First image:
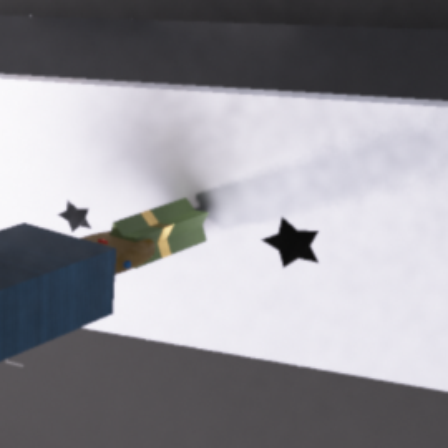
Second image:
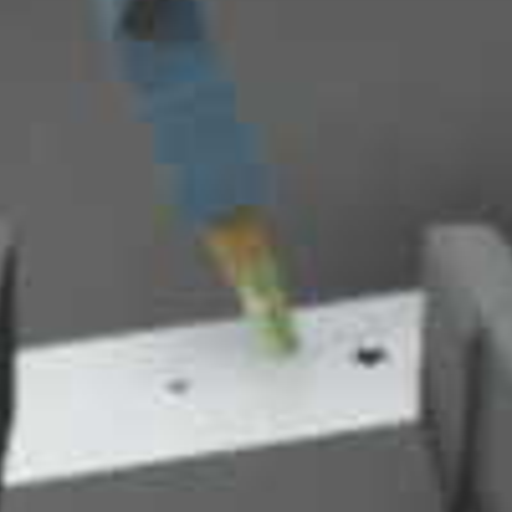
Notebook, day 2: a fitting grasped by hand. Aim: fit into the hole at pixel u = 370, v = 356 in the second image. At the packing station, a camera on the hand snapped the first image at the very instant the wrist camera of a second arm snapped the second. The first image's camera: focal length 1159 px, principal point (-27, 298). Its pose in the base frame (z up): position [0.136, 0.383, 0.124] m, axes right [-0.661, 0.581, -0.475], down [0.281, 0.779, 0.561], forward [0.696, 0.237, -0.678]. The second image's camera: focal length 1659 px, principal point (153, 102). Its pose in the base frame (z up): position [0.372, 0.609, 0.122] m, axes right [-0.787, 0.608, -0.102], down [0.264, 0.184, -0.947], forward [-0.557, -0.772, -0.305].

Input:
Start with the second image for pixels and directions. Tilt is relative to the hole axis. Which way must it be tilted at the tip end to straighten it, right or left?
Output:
left

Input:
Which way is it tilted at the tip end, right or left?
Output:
right

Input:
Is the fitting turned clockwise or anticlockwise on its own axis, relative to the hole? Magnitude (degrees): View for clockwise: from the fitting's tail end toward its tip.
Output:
0.0°
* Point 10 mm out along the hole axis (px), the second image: (366, 299)
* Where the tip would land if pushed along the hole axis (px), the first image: (195, 215)
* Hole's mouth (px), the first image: (292, 243)
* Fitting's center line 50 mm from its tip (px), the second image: (167, 59)
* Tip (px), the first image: (191, 222)
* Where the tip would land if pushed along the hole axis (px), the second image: (287, 362)

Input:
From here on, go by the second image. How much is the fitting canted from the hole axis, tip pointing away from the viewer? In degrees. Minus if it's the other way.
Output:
-13.7

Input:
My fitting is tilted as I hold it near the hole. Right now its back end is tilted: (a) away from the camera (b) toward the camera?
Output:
a
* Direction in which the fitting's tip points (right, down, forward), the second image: [0.38, 0.93, 0.04]
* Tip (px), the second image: (287, 353)
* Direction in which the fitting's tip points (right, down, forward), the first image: [0.70, -0.25, 0.66]
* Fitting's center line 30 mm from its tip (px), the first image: (38, 277)

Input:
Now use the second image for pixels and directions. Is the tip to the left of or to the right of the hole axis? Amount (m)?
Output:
Left, 0.0130 m

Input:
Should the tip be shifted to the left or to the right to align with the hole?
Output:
Right
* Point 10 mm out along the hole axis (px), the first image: (268, 287)
